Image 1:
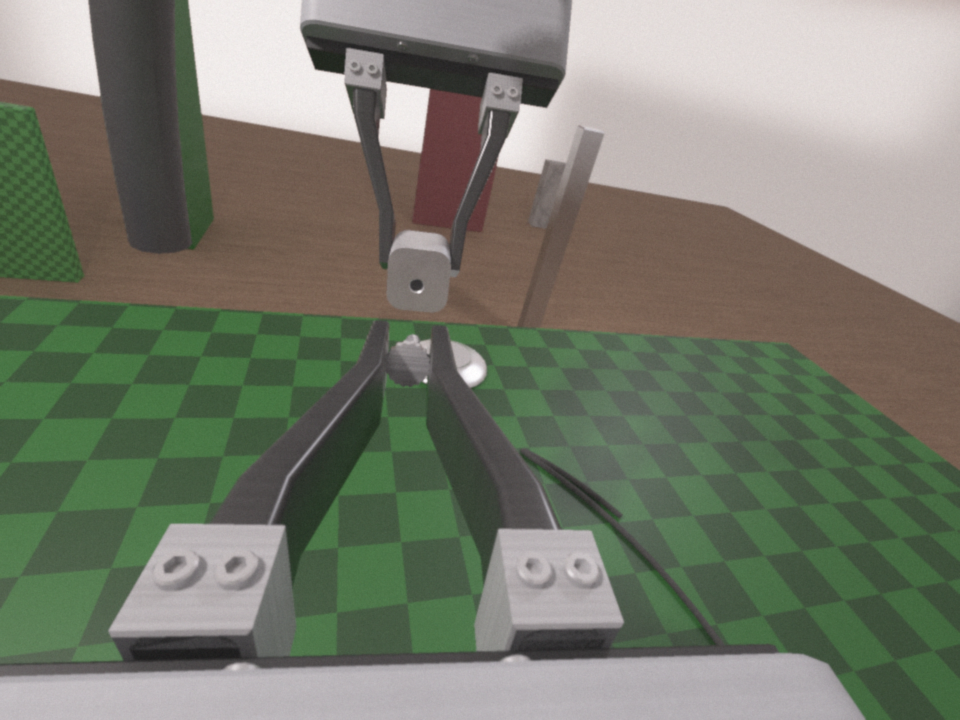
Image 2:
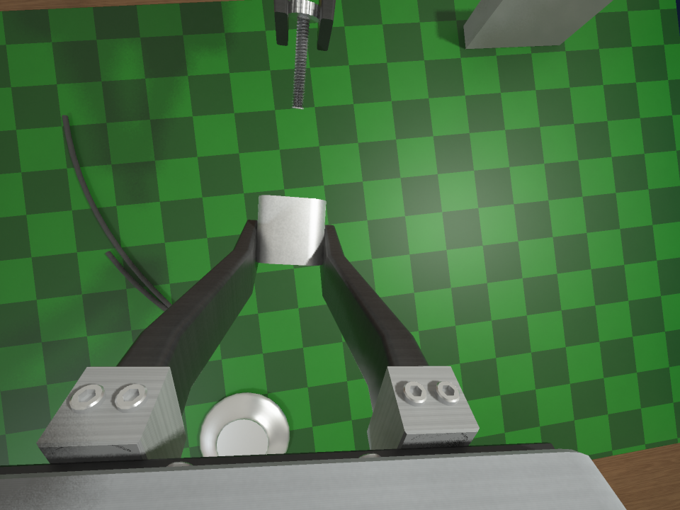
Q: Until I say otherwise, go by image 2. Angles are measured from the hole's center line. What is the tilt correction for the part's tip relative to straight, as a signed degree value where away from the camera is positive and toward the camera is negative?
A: -19°
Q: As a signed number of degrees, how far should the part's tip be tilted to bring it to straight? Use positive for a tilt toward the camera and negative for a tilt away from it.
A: +19°
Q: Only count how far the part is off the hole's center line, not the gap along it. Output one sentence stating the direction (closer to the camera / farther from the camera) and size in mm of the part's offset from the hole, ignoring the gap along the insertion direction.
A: The part is 6 mm farther from the camera.
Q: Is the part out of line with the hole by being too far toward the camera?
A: No
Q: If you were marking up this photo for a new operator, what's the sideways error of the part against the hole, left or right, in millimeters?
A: Left, 1 mm
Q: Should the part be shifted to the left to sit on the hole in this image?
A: No
